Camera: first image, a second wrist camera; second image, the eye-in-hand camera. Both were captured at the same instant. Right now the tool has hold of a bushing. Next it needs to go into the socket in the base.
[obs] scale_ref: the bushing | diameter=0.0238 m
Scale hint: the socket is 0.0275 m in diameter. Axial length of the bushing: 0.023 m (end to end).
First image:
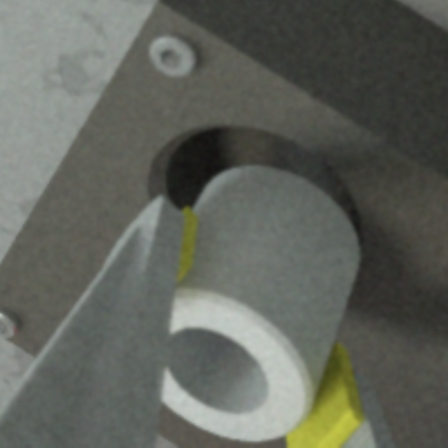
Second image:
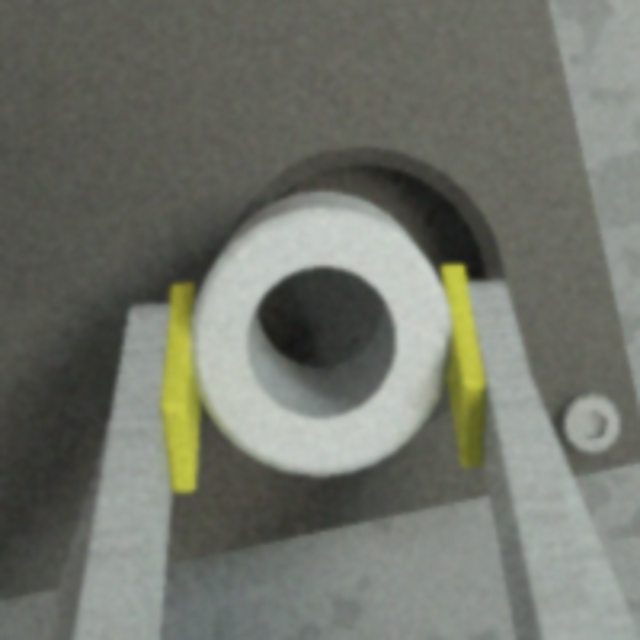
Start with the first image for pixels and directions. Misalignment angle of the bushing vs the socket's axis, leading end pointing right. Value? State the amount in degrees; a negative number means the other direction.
5
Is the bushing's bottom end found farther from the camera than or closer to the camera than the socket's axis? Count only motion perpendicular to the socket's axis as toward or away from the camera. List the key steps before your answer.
Leading end at (276, 235), socket at (251, 212)
Gap along the axis ≈ 1.2 mm
Pushed straight in, it lands at (278, 228)
Its miss has a component of 5.4 px farther from the camera
Scale that way ≈ 4.9 px/mm
Offset = 5.4 / 4.9 = 1.1 mm
Final answer: farther
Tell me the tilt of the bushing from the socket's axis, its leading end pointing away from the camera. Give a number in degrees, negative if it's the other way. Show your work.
Leading end at (276, 235)
20 mm back along its center line: (224, 350)
If it were straight, that would be at (235, 360)
The difference has a component of 3.5 px closer to the camera
At about 5.05 px/mm, that's 3.5 / 5.05 = 0.7 mm
Its tail end leans asin(0.7 / 20) = 2° that way, so its leading end points farther from the camera
Final answer: 2
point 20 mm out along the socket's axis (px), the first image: (207, 332)
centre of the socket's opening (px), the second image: (361, 292)
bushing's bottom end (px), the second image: (320, 303)
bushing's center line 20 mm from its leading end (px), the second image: (321, 336)
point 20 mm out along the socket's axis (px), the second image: (350, 324)
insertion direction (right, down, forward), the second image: [0.02, 0.08, 1.00]
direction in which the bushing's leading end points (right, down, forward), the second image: [-0.07, 0.09, 0.99]
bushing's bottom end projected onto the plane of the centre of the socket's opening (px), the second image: (321, 301)
